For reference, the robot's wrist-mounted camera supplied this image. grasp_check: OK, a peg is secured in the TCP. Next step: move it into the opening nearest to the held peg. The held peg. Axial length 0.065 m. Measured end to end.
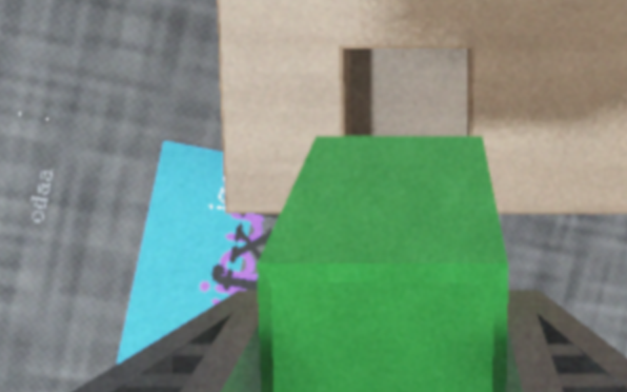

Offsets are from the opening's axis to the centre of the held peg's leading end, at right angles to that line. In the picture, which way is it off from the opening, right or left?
right

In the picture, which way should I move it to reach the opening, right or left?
left

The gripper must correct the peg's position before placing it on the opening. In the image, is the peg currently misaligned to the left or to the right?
To the right

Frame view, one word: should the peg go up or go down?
down
